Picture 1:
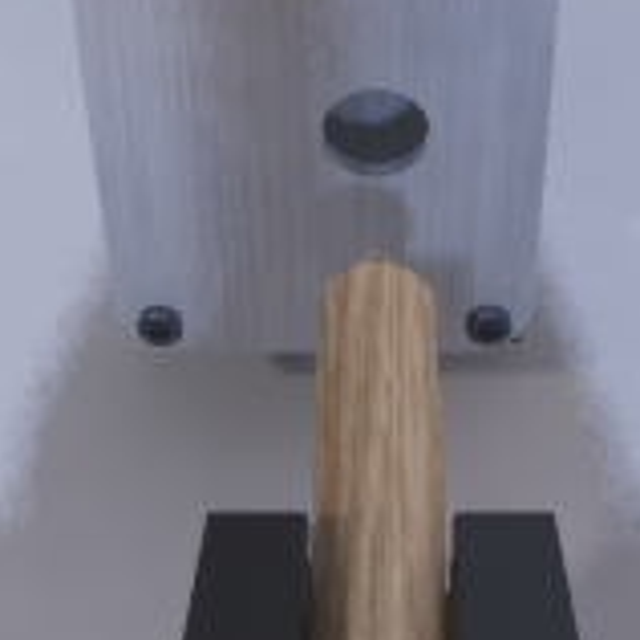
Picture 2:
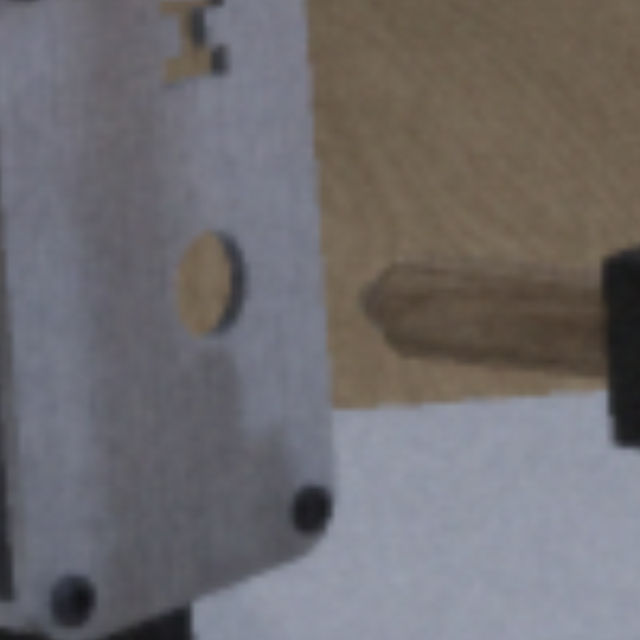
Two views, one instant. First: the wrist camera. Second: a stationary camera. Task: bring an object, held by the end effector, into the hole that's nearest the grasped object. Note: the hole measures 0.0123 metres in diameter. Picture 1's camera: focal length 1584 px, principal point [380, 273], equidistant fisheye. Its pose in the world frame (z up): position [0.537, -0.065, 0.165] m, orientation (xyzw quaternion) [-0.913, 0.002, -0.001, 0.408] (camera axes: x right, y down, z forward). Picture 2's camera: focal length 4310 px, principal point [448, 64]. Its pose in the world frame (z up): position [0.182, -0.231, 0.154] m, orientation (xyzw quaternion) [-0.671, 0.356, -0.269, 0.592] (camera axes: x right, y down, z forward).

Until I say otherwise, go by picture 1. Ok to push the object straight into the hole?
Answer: Yes. It's lined up and straight, so guide it straight in.

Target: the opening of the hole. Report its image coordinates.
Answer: [375, 133]

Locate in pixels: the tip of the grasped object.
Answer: [376, 260]

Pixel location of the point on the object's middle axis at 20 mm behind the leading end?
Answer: [377, 403]

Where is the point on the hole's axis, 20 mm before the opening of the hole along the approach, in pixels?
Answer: [375, 251]

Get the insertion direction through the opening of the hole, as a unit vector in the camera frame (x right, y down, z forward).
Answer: [0.00, -0.67, 0.74]

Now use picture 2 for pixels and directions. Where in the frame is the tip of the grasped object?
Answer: [363, 299]

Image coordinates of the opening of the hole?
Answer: [211, 285]

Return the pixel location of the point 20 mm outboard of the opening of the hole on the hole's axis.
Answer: [352, 299]

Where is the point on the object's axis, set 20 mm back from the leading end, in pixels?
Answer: [513, 314]

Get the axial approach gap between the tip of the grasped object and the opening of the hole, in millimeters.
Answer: 21.5

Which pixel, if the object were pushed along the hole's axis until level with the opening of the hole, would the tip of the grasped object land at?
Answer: [211, 284]

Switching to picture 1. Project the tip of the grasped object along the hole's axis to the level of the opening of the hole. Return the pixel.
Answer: [375, 133]
